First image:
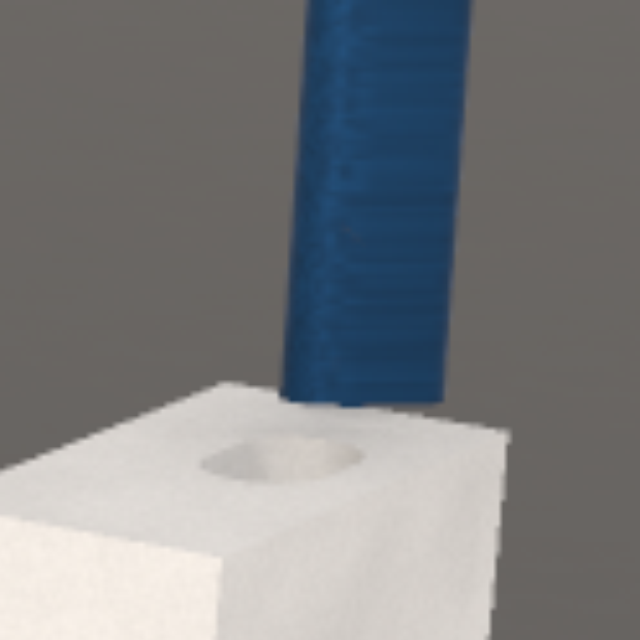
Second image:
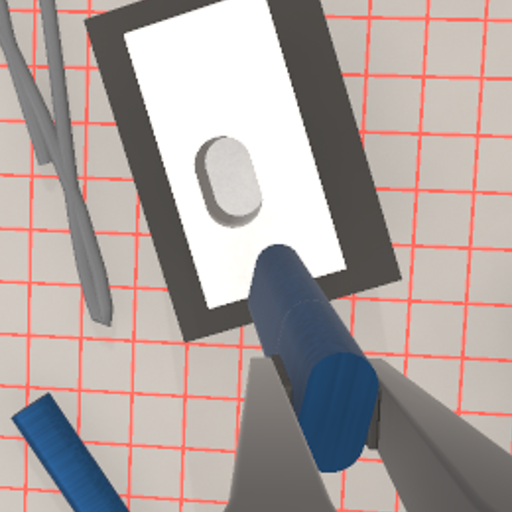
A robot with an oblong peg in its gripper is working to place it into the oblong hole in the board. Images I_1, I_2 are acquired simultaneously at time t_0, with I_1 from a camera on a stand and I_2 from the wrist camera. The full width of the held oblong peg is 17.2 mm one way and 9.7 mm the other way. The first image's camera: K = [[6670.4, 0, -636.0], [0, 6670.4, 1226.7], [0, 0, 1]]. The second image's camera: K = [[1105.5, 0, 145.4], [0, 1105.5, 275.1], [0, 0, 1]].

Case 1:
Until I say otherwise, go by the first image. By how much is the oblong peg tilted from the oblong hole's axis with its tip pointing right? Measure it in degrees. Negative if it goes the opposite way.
1

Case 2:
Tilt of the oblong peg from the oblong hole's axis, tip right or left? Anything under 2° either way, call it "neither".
neither

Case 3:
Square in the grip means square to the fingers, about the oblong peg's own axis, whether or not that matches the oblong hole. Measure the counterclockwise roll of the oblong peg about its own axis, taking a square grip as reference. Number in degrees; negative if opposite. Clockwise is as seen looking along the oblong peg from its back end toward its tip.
-11

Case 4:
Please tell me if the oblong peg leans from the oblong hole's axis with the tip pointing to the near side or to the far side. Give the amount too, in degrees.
7° to the near side

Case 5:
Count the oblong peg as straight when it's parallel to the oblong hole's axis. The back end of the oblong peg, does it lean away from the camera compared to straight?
Yes

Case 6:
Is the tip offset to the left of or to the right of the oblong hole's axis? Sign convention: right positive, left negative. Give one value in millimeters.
7.0

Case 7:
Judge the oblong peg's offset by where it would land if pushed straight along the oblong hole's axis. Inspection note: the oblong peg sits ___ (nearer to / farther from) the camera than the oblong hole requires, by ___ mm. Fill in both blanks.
Farther from, 22.3 mm

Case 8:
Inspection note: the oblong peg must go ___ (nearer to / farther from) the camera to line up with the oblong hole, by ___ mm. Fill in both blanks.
Nearer to, 22.3 mm

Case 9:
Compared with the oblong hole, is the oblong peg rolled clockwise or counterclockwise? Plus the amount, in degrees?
29° clockwise

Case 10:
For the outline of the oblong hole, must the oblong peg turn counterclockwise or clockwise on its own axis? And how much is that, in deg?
29° counterclockwise
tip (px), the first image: (362, 399)
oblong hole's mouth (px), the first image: (282, 459)
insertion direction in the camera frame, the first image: [-0.03, 0.93, 0.35]
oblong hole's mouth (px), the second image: (228, 182)
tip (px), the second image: (274, 283)
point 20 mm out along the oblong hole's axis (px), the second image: (224, 185)
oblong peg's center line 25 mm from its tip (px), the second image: (287, 311)
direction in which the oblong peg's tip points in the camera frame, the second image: [0.02, -0.20, 0.98]
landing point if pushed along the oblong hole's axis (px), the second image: (274, 283)
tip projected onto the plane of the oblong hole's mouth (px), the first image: (361, 409)

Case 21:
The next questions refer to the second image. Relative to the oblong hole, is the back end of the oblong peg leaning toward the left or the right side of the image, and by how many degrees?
Toward the right side, 5 degrees

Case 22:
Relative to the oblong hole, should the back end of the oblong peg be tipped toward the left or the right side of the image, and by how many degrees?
Toward the left side, 5 degrees

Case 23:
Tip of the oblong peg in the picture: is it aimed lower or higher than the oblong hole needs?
higher
